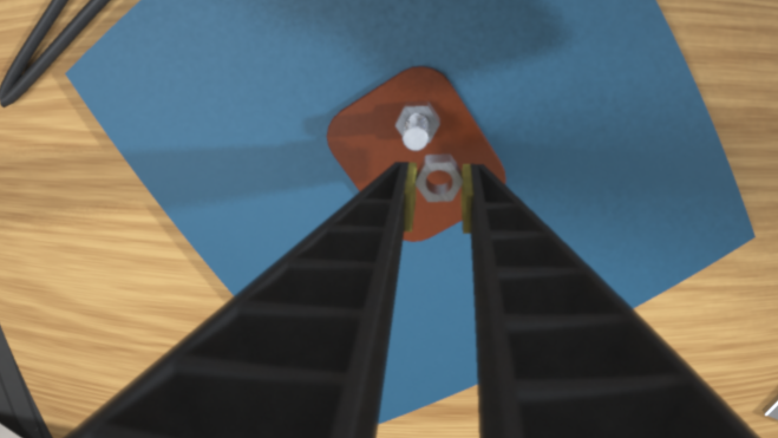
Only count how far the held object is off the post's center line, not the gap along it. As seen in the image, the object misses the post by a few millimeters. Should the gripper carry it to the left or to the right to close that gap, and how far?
To the left, 6.1 mm
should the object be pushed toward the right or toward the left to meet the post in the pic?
toward the left
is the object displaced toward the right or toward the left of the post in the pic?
toward the right
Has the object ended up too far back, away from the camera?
Yes
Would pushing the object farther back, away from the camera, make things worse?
Yes
